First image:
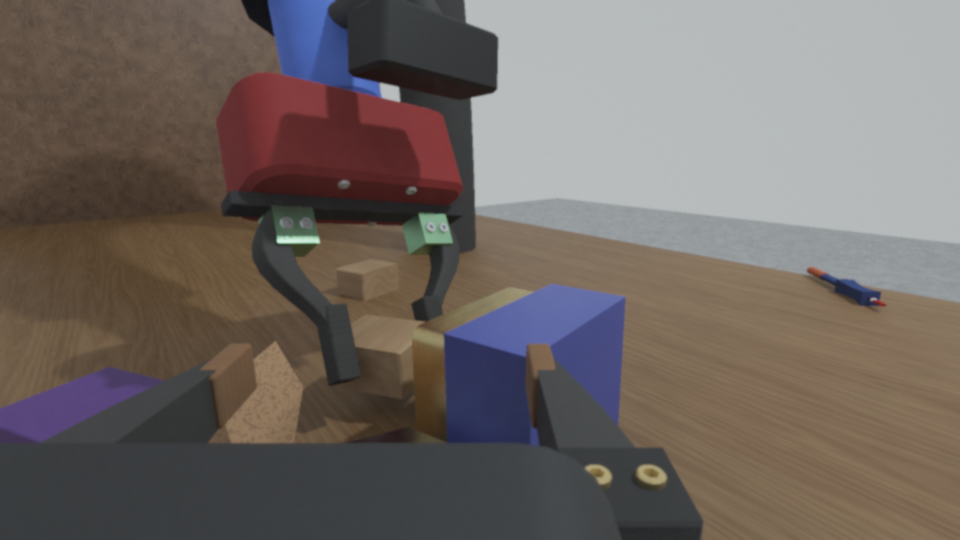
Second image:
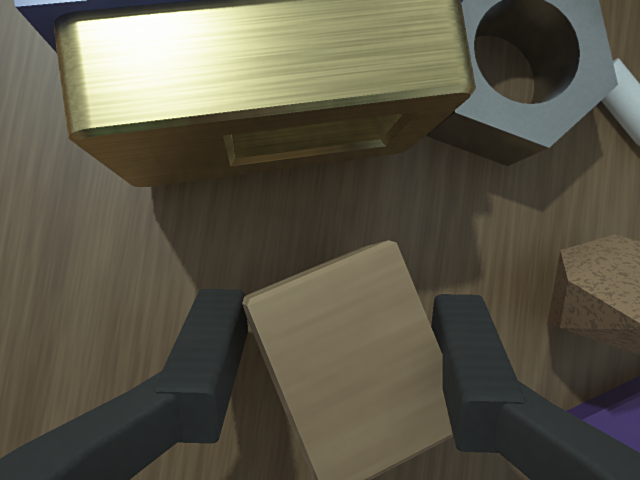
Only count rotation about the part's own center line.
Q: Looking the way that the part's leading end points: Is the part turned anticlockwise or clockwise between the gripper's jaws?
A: clockwise

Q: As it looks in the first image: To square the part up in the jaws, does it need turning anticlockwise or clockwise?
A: clockwise

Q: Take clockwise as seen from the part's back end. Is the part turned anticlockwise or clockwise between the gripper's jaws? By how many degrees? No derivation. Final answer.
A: 15° clockwise

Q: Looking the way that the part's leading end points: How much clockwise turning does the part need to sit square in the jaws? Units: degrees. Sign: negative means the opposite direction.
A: -15
